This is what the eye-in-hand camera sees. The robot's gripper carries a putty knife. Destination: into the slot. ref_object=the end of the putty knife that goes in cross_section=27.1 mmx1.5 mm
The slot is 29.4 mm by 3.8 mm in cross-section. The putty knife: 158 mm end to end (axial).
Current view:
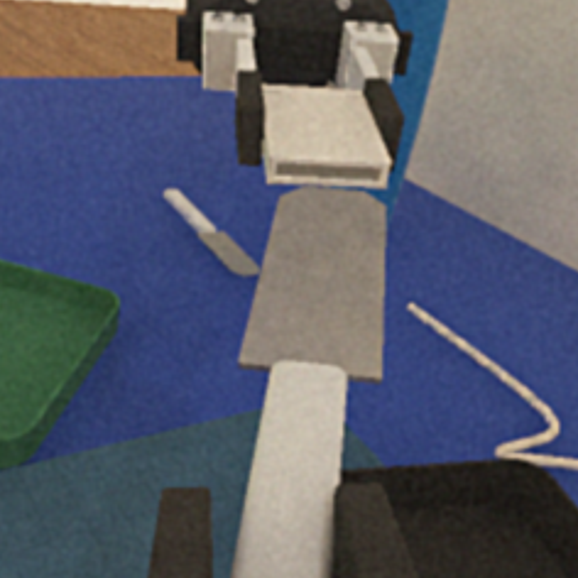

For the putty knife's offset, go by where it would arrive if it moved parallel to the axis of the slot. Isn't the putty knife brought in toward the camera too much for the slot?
Yes

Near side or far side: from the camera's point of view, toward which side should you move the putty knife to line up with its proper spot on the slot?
Far side

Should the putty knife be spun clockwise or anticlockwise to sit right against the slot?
clockwise

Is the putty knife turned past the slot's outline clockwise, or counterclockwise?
counterclockwise

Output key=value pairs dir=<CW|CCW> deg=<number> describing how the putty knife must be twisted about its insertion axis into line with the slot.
dir=CW deg=3

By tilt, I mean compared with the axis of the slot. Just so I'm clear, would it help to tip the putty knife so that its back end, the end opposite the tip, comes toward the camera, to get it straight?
No

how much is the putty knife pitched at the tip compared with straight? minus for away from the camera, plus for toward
-4°

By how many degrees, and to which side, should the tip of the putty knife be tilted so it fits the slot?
11° to the left
